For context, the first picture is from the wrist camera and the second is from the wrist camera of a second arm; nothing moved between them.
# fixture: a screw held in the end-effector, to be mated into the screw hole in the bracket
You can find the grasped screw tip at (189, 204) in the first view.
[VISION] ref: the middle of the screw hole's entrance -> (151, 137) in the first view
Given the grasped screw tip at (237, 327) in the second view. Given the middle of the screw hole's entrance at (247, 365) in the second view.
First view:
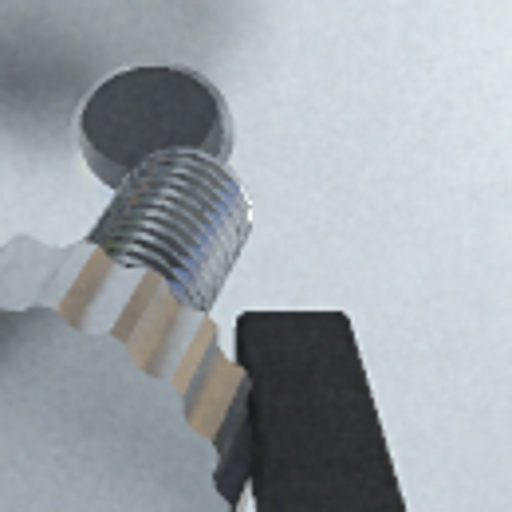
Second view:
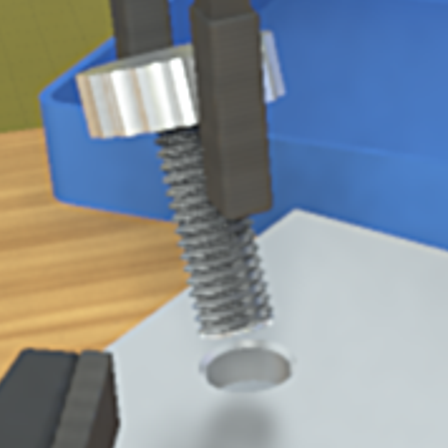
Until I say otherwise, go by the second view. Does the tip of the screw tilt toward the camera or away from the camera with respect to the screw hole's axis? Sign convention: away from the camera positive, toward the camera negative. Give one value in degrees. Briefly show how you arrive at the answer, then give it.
If it were straight, the screw would be seen about 58° from end-on
It's seen about 77° from end-on
Its tail end leans 77 - 58 = 19° away from the camera, so its tip points toward the camera
Final answer: -19
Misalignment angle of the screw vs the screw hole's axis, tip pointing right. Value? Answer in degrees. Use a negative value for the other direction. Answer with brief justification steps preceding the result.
Tip at (237, 327)
30 mm back along its center line: (191, 130)
If it were straight, that would be at (224, 144)
The difference has a component of 32.1 px left
At about 7.04 px/mm, that's 32.1 / 7.04 = 4.6 mm
Its tail end leans asin(4.6 / 30) = 9° that way, so its tip points right
Final answer: 9
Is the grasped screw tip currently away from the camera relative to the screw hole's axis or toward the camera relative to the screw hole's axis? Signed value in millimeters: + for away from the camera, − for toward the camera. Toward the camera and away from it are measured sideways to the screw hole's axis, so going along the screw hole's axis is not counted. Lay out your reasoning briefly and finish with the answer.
The second view: tip at (237, 327), screw hole at (247, 365)
The first view: tip at (189, 204), screw hole at (151, 137)
Let g be the gap along the axis, d the offset away from the second view's camera, and s the offset to the right in the second view
s ≈ -1.2 mm
In the second view it looks 5.9 mm out along the axis: 0.84 g + 0.54 d = 5.9
In the first view it looks 2.5 mm across the axis (right is positive): -0.88 d + 0.47 s = 2.5
Solving: g = 9.3 mm, d = -3.5 mm
Final answer: -3.5
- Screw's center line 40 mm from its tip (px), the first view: (32, 470)
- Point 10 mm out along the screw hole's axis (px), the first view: (158, 185)
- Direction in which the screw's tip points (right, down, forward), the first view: [0.34, -0.44, 0.83]
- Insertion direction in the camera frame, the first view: [0.00, -0.43, 0.90]
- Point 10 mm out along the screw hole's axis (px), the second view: (243, 310)
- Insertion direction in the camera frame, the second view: [0.04, 0.82, 0.57]
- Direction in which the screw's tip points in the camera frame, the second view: [0.21, 0.93, 0.29]
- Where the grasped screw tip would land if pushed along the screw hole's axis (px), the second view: (240, 378)
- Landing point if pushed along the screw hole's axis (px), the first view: (181, 159)
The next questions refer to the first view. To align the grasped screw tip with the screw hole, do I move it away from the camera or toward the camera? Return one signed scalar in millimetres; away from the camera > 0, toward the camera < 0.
-2.7
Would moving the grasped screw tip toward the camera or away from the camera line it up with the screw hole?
Toward
